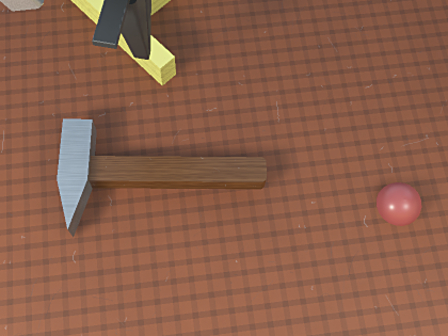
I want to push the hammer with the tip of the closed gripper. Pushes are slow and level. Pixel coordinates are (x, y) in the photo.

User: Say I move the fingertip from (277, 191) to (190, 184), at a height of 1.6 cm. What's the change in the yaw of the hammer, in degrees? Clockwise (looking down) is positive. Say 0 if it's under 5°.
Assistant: 0
